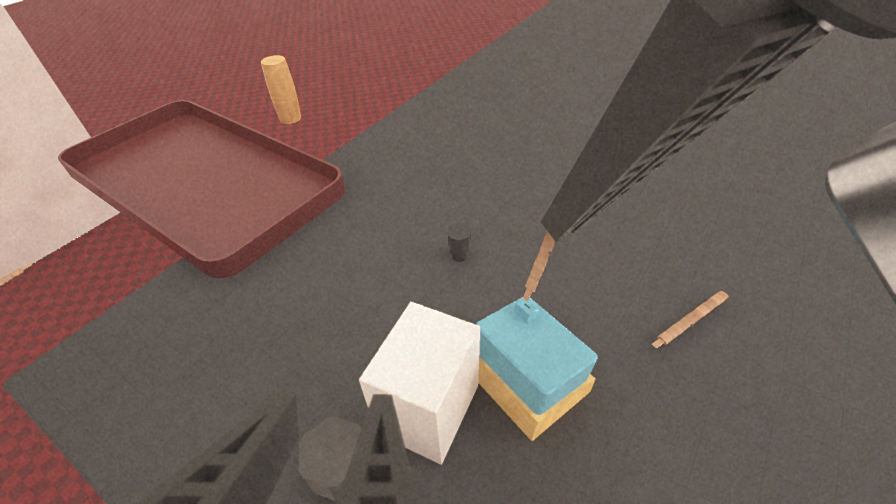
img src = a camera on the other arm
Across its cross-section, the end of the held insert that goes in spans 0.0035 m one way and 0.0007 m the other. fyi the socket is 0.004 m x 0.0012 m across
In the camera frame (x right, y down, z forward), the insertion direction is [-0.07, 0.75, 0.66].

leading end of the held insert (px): (525, 299)
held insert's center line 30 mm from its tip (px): (546, 248)
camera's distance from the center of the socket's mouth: 24.7 cm
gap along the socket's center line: 7.0 mm
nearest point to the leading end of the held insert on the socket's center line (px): (529, 296)
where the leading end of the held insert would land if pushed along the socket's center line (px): (522, 308)
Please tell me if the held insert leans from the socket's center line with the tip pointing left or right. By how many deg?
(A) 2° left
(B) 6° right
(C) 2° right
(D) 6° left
D
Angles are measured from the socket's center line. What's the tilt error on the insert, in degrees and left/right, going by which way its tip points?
6° left
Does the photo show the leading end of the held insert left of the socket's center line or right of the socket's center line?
left
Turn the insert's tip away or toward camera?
away
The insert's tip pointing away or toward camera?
toward
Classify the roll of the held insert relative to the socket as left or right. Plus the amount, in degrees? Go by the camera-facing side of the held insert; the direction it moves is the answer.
Hard to tell from this view: somewhere between 33° left and 17° right. I'd look again from closer, or from another side.
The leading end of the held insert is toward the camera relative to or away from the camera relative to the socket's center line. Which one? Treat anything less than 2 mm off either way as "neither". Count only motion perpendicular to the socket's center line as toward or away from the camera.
toward
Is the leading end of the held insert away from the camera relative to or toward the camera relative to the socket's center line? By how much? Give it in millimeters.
toward, 3.0 mm
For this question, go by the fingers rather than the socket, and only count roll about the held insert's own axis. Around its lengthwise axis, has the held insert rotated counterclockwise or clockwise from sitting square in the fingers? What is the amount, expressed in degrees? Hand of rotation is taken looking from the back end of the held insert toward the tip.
Unclear from this view: somewhere between 29° clockwise and 20° counterclockwise. A closer look or another angle would help.
